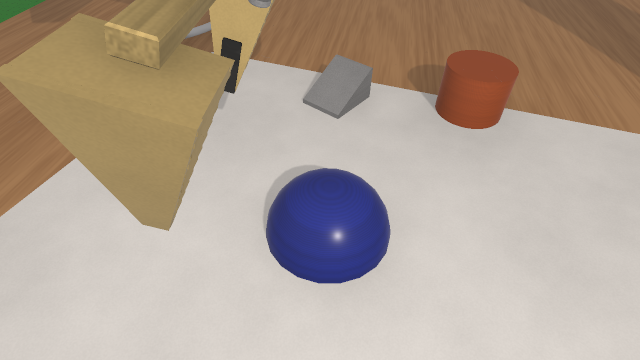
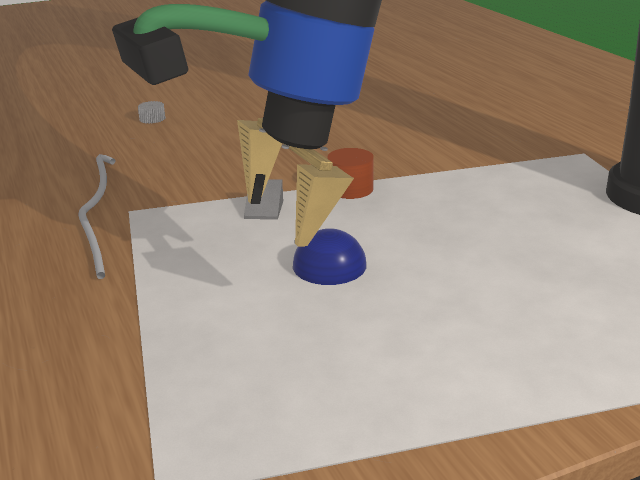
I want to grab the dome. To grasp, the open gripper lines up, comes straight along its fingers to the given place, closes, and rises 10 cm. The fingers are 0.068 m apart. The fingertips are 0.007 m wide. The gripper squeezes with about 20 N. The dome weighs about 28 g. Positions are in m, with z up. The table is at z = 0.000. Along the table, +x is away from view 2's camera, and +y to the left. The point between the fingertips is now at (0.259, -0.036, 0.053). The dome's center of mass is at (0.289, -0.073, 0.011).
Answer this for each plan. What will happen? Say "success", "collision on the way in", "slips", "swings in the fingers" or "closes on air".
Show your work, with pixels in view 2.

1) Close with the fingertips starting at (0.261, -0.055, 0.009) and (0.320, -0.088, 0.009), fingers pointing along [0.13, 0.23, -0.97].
Open fingertips: (305, 275) and (348, 235)
Their height above the table: 0.009 m
Way in: clear.
The fingers overlap it by 0.020 m from their tips.
Width at the pads: 0.053 m
Once gripped, the pads press on it about 20° from head-on.
Weight: about 28 g
Center of mass: (329, 253)
The pads can hold that.
Answer: success
